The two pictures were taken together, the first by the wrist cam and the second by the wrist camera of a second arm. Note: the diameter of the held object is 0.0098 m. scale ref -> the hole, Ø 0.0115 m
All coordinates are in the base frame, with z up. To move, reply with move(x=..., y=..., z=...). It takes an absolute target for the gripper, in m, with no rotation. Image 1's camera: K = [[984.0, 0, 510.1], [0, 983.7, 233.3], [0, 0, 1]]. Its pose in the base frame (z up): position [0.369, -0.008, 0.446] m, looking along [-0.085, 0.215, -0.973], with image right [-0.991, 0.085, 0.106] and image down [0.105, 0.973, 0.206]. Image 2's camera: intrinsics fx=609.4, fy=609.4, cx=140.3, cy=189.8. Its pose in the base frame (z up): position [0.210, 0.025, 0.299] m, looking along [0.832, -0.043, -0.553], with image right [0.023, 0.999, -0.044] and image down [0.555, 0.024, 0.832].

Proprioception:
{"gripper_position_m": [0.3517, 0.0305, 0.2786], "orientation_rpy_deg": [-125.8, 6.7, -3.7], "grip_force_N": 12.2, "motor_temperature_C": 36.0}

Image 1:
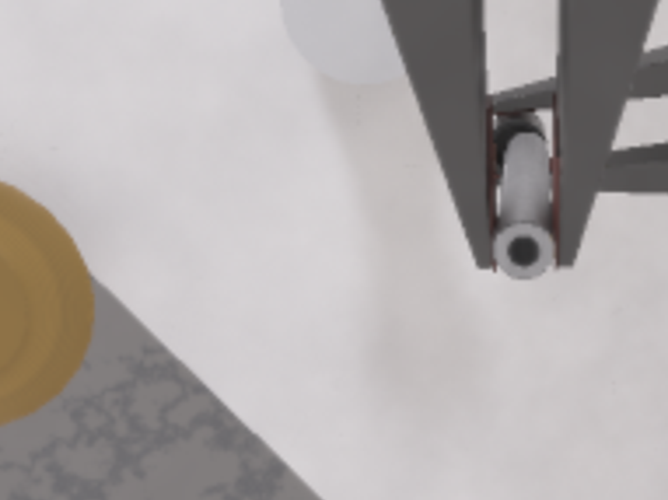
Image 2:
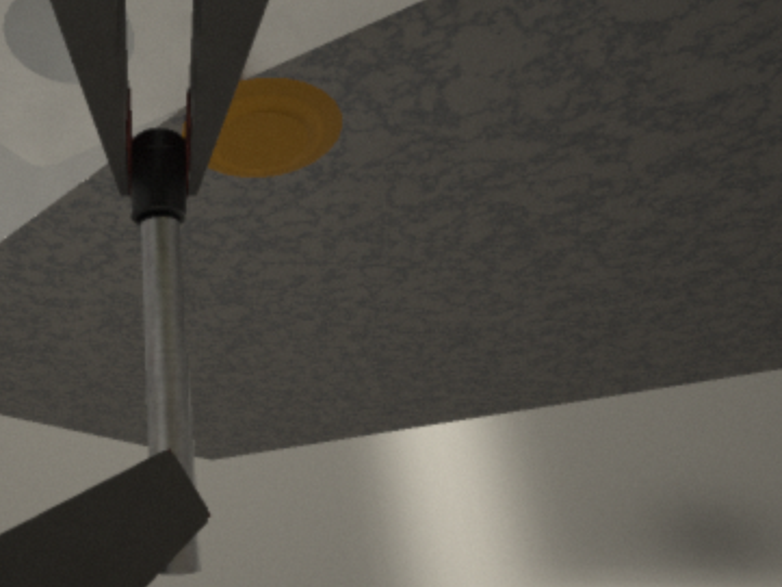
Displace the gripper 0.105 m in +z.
move(x=0.3517, y=0.0305, z=0.3836)
